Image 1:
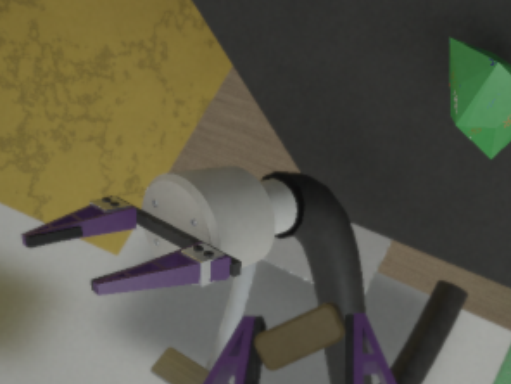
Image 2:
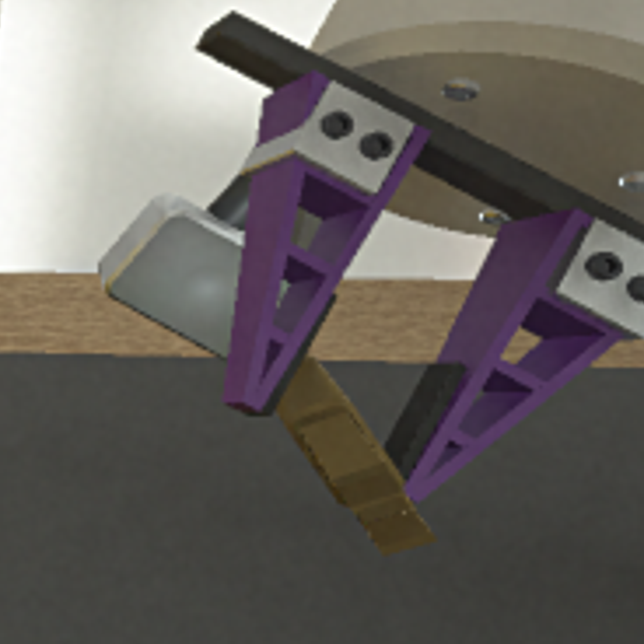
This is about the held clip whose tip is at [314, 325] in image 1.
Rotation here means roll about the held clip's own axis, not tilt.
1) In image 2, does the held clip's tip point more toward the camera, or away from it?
toward
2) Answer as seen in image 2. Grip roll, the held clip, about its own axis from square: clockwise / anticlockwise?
clockwise
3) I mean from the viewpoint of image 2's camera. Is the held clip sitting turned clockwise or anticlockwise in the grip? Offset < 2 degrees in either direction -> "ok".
clockwise
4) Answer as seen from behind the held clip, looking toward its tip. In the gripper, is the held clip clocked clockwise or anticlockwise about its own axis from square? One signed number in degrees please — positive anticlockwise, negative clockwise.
24
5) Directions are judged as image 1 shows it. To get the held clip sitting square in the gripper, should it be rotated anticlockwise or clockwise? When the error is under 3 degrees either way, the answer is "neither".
clockwise
